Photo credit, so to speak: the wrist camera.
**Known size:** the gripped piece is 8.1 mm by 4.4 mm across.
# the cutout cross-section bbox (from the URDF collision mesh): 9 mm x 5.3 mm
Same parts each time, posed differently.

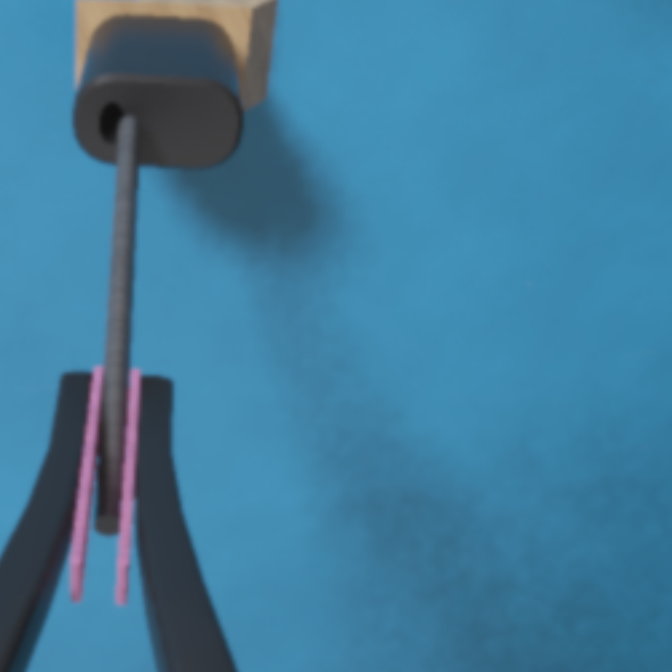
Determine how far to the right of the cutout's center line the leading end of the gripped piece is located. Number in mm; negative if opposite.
4

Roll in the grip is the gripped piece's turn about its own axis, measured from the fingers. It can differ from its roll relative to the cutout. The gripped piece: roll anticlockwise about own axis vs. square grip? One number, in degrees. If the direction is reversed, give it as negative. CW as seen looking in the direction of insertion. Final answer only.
0

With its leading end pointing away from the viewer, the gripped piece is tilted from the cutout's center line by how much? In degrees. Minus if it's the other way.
-21

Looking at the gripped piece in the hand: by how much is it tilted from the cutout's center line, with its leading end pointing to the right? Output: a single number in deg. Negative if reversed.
-3
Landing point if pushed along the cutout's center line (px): (130, 125)
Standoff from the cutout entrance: 3 mm

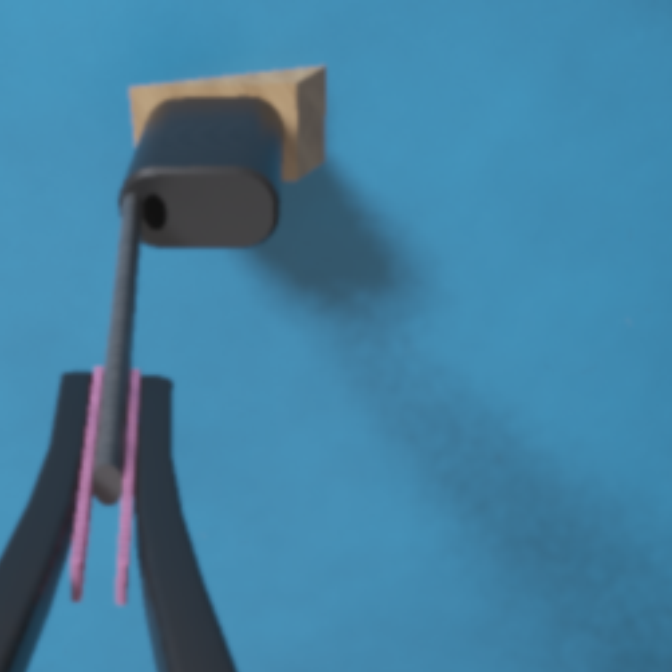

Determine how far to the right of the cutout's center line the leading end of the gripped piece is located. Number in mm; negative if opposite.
-5

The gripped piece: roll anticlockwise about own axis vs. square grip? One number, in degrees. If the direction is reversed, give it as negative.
3

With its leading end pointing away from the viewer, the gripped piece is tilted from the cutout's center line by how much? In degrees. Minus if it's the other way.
2

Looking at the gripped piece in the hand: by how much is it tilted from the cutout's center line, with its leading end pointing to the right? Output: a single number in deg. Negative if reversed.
-7
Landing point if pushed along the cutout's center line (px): (133, 208)
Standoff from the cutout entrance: 0 mm

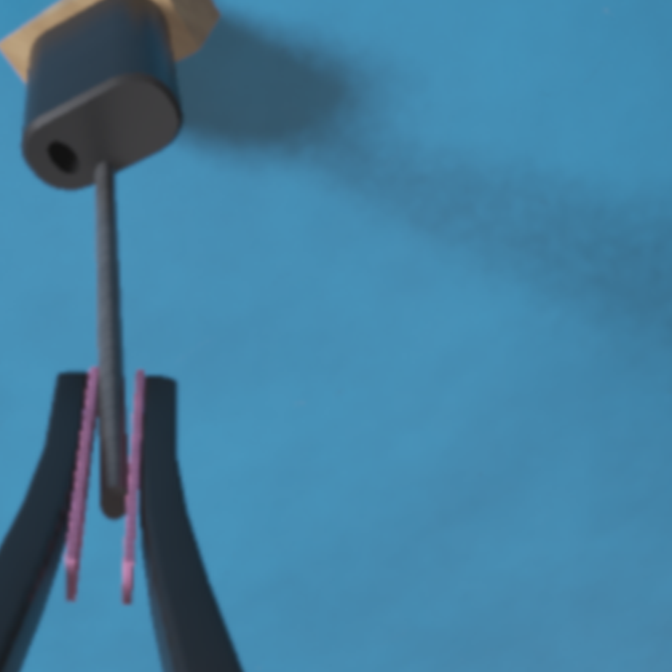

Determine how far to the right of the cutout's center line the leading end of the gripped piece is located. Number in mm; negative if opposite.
8

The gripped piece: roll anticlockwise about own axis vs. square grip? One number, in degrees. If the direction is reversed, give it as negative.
0

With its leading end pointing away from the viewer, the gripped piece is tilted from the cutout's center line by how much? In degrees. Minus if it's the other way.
0

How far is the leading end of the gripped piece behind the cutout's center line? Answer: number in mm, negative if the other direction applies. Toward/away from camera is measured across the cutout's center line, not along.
4

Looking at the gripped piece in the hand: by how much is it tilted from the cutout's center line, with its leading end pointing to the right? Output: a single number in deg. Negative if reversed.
0
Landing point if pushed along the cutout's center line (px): (105, 173)
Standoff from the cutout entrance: 2 mm

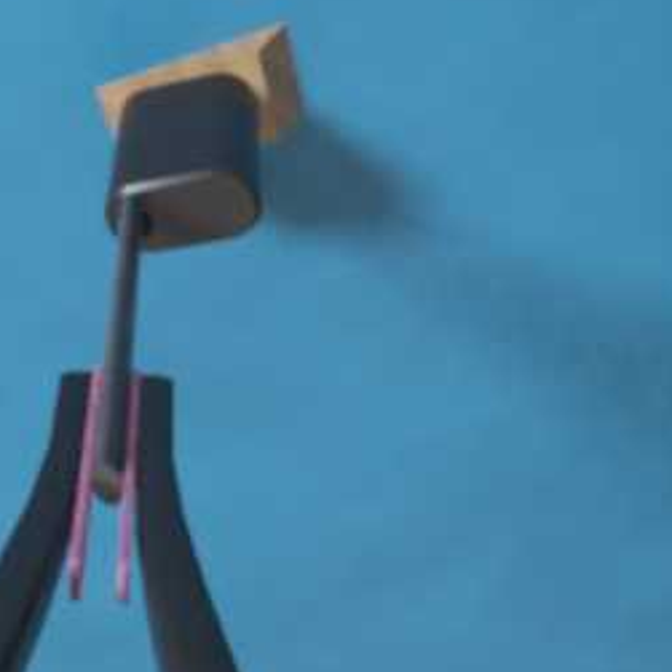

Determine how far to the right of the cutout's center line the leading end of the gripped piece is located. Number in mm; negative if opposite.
-2

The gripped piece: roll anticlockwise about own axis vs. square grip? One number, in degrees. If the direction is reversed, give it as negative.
13

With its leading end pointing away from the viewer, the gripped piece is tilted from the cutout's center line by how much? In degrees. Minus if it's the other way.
11

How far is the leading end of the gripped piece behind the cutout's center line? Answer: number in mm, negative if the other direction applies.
-6

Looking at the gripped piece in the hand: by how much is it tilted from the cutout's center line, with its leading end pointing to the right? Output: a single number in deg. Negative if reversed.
-1
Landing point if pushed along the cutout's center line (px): (133, 202)
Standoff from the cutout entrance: 2 mm

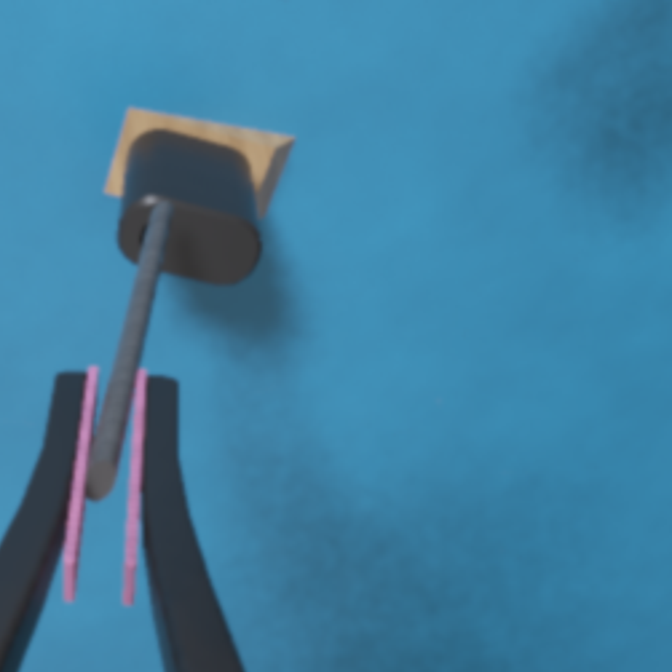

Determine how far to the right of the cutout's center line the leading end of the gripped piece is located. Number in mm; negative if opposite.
2

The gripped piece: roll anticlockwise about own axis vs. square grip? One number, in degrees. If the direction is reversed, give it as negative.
-16

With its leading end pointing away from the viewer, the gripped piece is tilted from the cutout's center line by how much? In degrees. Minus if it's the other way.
1

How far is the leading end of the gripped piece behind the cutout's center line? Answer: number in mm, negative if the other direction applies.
-12

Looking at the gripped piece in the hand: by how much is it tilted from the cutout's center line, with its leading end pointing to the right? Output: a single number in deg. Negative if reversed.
5
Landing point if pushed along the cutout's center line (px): (162, 188)
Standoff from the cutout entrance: 13 mm

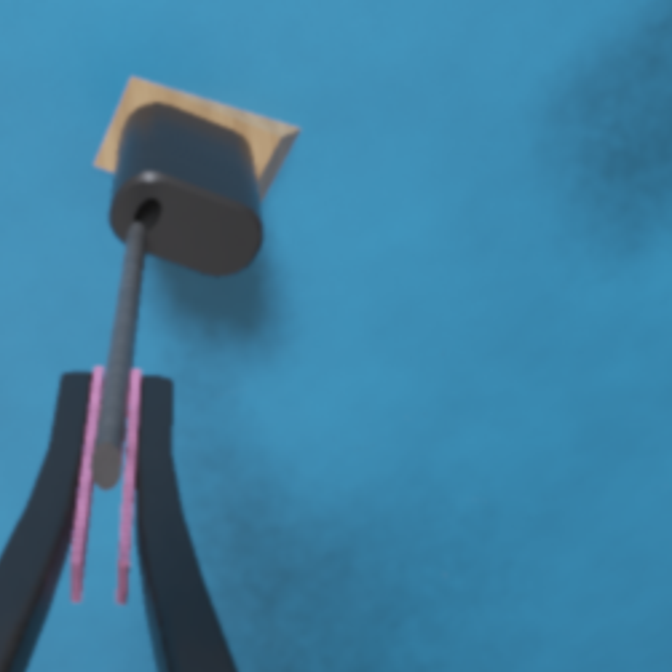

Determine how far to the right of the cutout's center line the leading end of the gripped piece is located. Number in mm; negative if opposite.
-2

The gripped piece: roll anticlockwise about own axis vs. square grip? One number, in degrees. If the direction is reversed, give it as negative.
0

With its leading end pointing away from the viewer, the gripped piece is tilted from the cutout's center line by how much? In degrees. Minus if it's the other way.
8

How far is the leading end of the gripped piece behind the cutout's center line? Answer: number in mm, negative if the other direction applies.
6

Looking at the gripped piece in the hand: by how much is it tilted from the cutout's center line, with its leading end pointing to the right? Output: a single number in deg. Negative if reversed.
1
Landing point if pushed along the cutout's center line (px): (137, 237)
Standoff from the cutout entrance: 1 mm

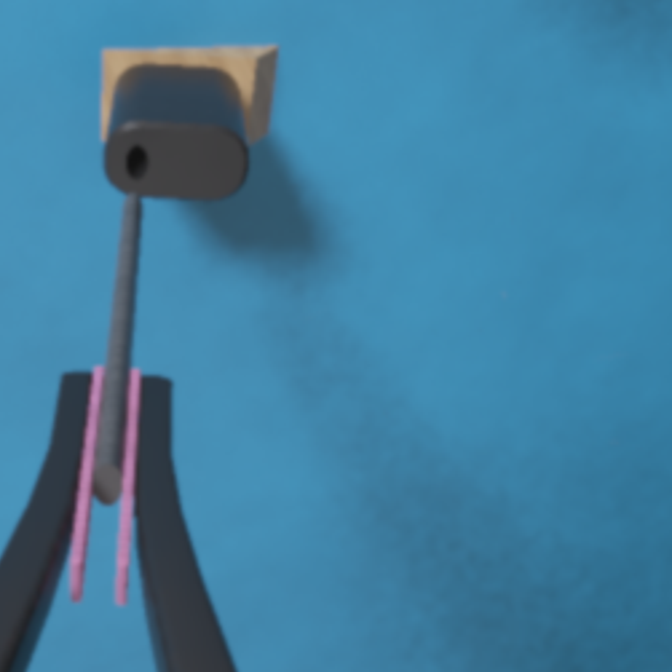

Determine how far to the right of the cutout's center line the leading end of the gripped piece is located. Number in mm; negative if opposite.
0

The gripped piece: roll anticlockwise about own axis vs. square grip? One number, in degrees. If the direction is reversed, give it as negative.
0

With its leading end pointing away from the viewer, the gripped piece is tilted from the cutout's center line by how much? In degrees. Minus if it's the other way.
0

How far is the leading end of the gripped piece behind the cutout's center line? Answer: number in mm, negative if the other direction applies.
0

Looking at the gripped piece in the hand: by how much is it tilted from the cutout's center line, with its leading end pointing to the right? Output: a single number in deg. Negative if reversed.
0
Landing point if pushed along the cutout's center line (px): (136, 162)
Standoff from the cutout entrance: 22 mm

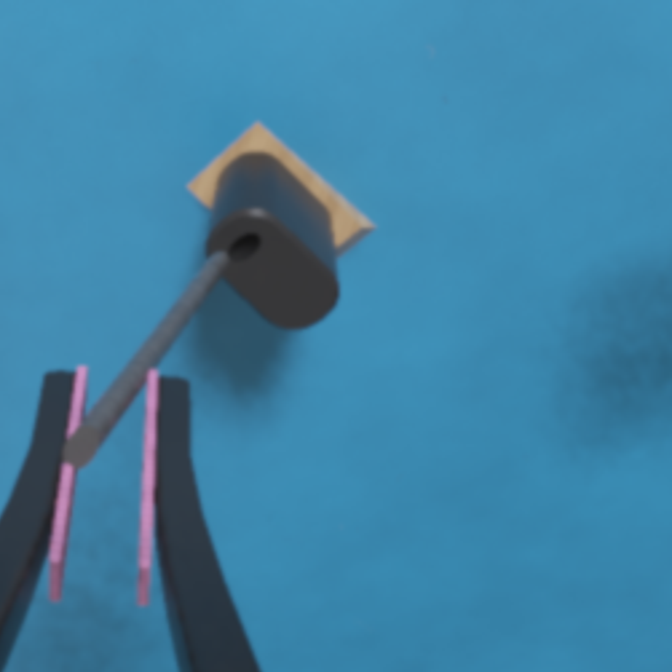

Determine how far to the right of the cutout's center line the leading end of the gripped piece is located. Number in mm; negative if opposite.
-6

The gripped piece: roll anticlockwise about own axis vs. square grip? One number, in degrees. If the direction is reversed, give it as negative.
-26

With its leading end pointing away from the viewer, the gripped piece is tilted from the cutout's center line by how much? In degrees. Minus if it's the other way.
7

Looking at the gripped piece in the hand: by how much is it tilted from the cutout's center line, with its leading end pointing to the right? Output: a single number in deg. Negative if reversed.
10
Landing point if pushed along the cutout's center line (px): (218, 245)
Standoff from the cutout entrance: 11 mm
